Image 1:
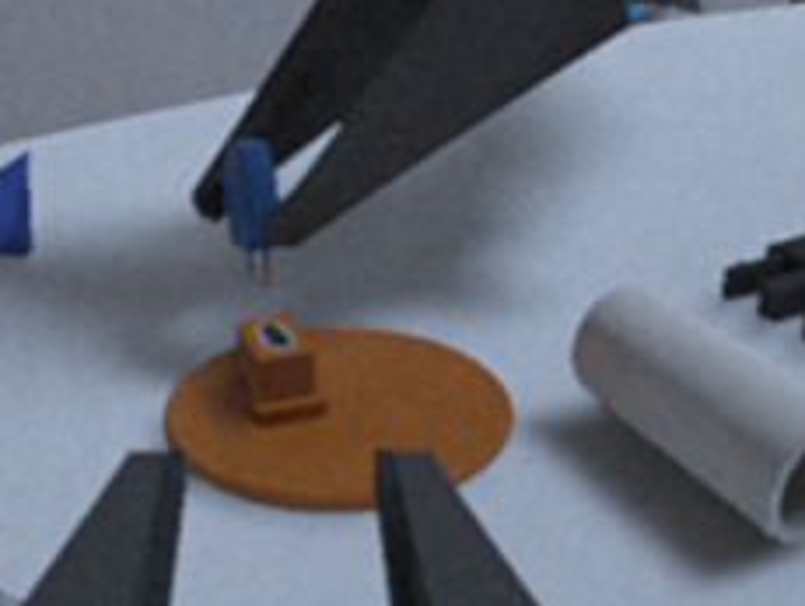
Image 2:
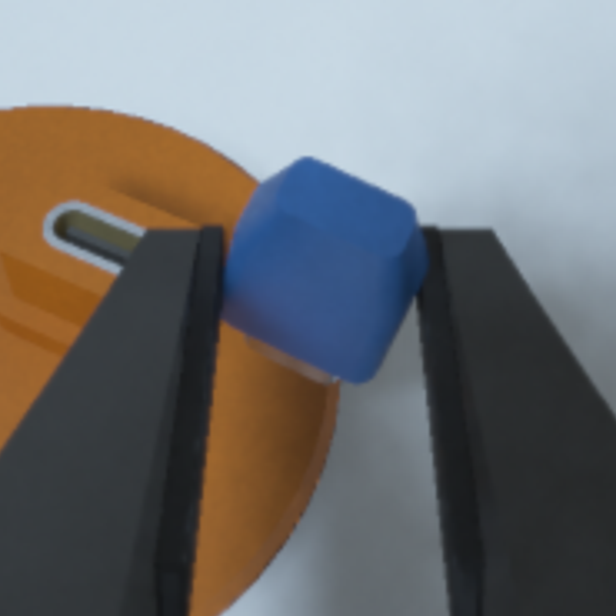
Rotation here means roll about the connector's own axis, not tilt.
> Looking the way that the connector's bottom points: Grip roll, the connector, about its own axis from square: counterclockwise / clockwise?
Clockwise
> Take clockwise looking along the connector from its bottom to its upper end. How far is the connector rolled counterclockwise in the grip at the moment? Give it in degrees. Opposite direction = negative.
24
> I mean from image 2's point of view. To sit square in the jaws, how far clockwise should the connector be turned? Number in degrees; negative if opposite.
-24
